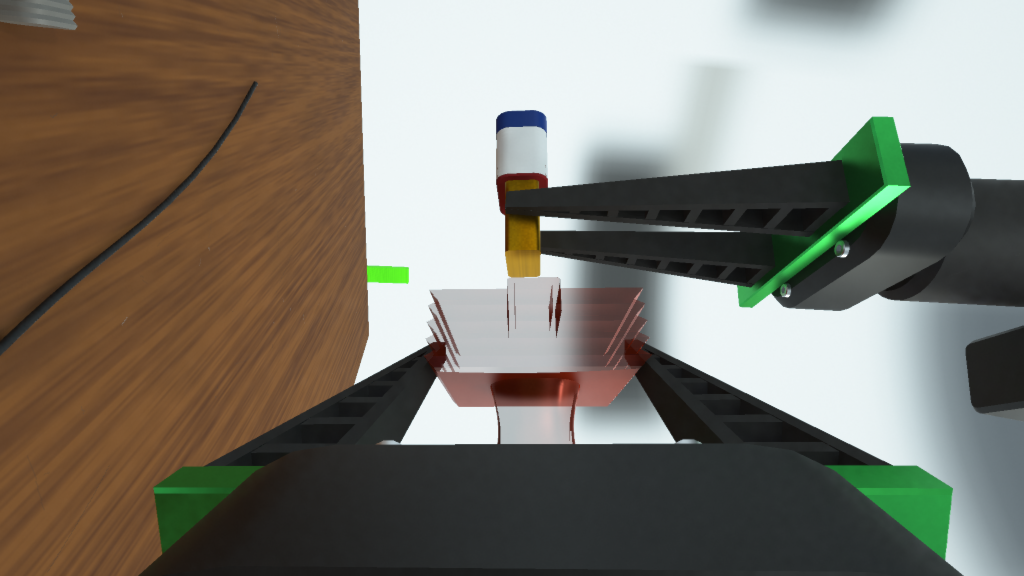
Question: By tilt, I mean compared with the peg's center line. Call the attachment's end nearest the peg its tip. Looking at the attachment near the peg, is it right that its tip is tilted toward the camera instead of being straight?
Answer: No
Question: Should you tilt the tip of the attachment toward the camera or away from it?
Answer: toward
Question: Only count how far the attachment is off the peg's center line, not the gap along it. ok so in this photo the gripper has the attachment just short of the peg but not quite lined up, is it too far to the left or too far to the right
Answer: too far to the right
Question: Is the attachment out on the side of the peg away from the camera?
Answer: Yes
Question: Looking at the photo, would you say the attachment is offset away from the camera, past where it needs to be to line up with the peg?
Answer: Yes
